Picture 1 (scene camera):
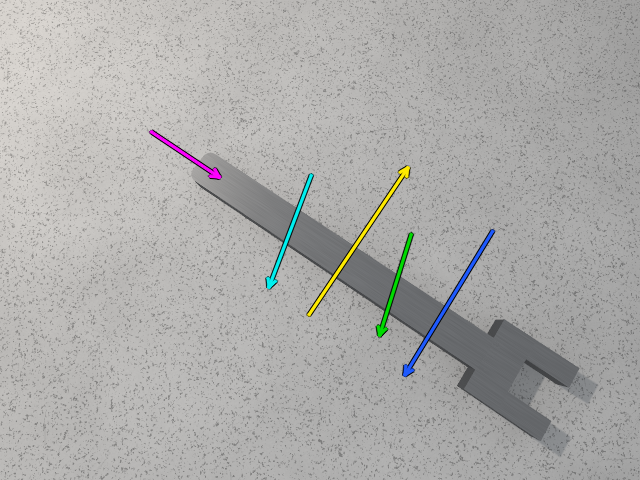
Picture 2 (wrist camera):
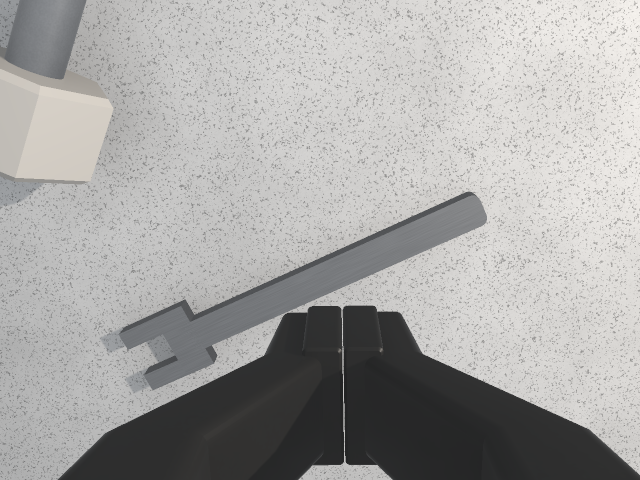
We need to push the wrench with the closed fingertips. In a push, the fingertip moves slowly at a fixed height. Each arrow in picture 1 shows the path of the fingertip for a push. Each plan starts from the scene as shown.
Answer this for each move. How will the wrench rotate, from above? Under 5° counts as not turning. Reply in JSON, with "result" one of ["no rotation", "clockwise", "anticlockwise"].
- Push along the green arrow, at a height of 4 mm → {"result": "clockwise"}
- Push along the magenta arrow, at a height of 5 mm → {"result": "no rotation"}
